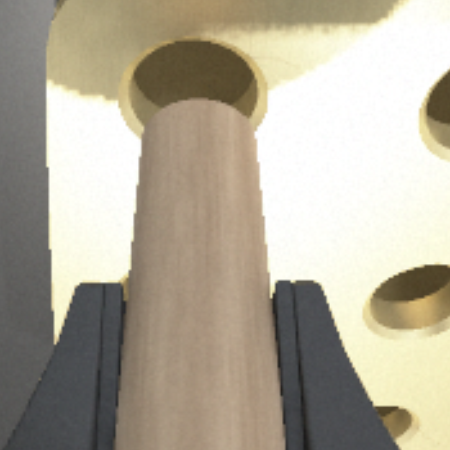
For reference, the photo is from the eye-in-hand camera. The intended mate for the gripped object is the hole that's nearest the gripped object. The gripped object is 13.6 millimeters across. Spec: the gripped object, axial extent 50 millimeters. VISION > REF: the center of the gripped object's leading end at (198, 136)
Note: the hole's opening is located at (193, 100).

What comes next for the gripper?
It's lined up and straight, so guide it straight in.
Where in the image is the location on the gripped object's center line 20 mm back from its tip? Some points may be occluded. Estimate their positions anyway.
(199, 256)
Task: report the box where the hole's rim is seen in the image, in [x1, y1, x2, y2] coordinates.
[128, 45, 258, 150]
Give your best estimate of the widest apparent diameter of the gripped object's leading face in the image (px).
84
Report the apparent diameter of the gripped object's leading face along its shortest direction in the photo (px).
65
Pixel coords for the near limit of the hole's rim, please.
(193, 45)
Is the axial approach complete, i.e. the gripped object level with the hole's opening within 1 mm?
no
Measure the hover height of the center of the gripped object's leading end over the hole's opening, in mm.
7
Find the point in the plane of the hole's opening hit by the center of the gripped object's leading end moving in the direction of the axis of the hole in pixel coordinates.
(198, 103)
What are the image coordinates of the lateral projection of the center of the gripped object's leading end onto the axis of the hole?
(193, 132)
